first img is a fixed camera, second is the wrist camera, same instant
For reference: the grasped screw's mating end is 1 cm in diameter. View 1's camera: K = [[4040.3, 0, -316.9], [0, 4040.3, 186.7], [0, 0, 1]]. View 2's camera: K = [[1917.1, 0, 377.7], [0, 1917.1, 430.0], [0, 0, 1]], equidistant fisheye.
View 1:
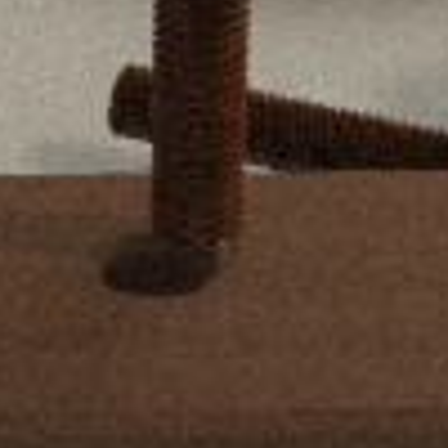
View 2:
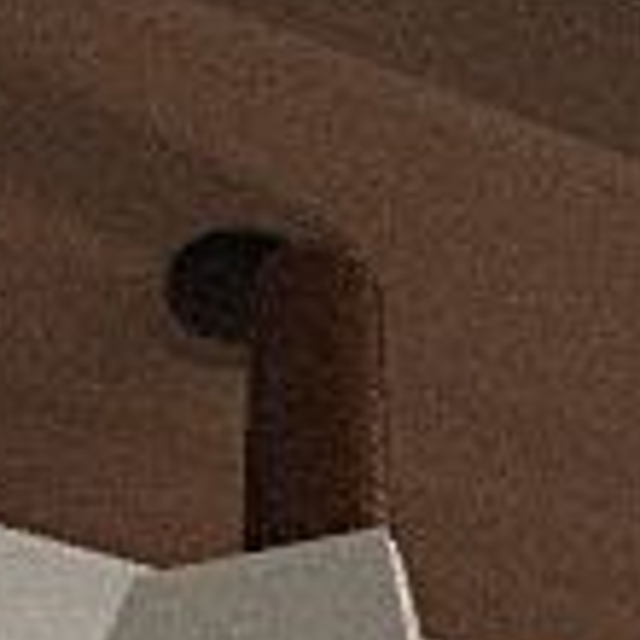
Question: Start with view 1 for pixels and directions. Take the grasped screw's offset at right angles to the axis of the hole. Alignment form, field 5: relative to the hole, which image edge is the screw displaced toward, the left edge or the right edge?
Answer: Right edge
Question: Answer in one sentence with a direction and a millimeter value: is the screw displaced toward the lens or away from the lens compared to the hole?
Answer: It is displaced 4.8 mm away from the lens.
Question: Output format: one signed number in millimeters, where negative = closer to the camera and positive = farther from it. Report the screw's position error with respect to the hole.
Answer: 4.8
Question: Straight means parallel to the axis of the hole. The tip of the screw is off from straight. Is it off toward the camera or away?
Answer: away
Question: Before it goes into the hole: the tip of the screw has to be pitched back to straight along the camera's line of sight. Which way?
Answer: Toward the lens
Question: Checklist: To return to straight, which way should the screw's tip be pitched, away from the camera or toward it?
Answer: The tip should be pitched 3° toward the camera.
